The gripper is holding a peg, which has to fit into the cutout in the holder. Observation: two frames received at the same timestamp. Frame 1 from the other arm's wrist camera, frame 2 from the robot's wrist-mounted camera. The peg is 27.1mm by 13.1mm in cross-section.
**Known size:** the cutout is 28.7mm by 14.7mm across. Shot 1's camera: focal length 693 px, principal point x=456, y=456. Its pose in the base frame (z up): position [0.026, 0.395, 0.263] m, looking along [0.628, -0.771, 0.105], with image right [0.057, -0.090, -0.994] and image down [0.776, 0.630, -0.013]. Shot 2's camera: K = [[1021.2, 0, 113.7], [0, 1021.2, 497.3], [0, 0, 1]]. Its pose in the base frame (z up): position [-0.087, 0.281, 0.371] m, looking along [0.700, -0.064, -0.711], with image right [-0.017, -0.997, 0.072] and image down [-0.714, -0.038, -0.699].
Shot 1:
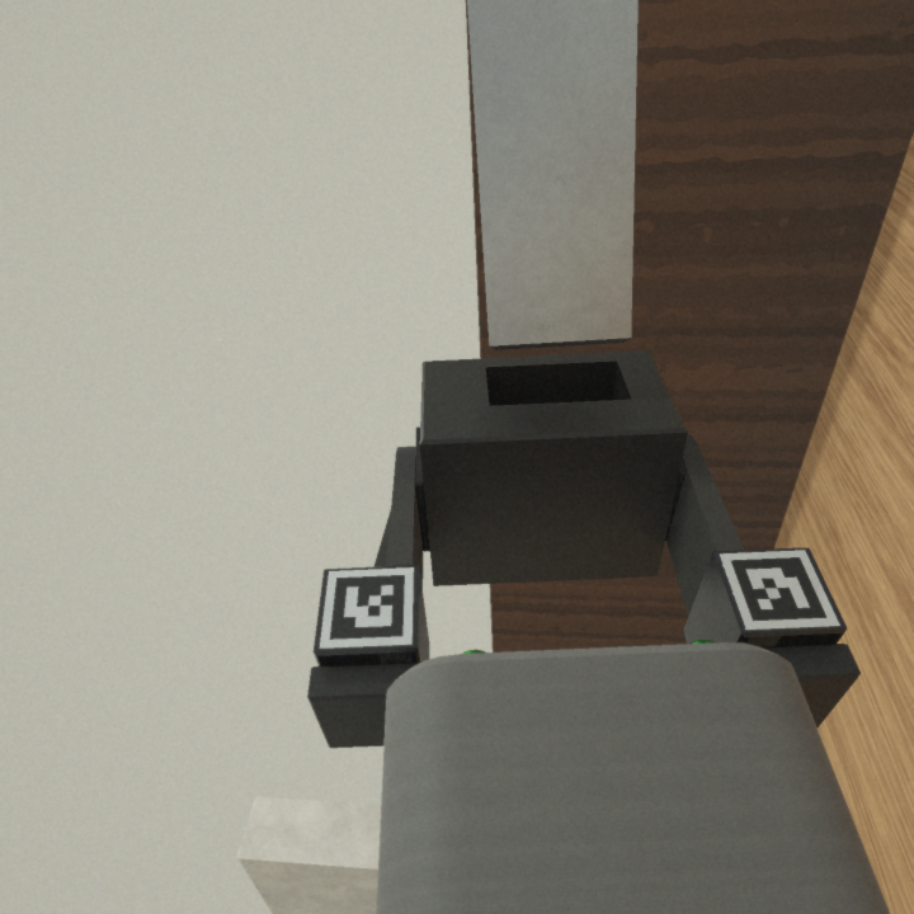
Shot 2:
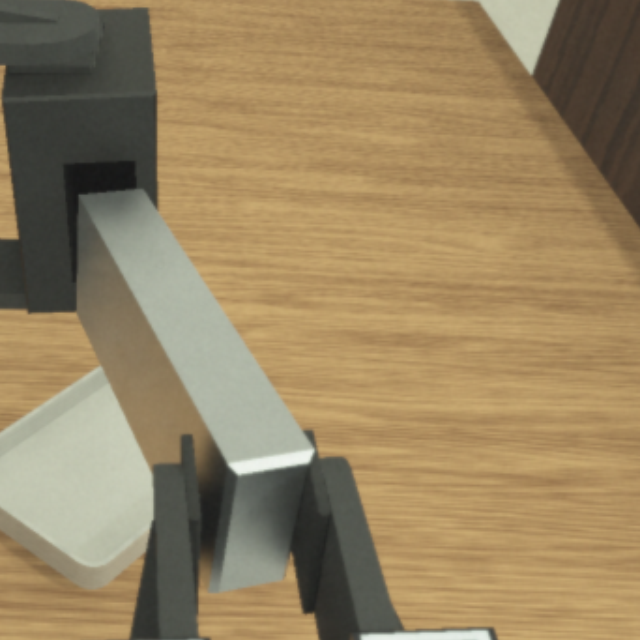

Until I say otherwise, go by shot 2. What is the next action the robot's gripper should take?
Tilt the peg's tail end 15° left and 3° away from the camera, pivoting on its tip. Twist it 5° counterclockwise, as seen from its tail end. Shift the peg 1 mm left. Then slide it straight in.
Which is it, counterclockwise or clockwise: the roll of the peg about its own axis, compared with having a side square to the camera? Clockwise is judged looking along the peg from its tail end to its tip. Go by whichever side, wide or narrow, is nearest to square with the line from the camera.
clockwise
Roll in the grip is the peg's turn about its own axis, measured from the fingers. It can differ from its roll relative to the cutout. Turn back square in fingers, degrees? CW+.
-5°
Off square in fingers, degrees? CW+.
+5°
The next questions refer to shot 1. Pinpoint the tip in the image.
x=557, y=339
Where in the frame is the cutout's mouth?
x=555, y=382
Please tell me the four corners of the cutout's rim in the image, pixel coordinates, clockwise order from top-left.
x=485, y=367, x=617, y=361, x=631, y=399, x=489, y=405
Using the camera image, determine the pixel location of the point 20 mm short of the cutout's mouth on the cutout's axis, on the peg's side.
x=560, y=294
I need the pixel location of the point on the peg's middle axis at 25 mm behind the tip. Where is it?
x=554, y=208
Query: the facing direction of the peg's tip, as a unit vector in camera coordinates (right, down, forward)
[0.08, 0.91, 0.40]
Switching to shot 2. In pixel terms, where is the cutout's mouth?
x=102, y=224
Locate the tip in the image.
x=106, y=250
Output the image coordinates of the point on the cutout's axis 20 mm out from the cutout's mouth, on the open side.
x=103, y=279
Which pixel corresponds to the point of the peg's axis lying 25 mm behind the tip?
x=143, y=316
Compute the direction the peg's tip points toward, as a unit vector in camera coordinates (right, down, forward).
[-0.28, -0.66, 0.69]
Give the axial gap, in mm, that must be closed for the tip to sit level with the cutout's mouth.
10 mm
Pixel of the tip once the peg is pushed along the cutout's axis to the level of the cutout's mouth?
x=106, y=224
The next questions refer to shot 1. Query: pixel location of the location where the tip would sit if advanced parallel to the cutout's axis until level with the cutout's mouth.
x=555, y=380
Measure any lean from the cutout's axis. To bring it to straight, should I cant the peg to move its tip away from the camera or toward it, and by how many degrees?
Tip away from the camera, 15°
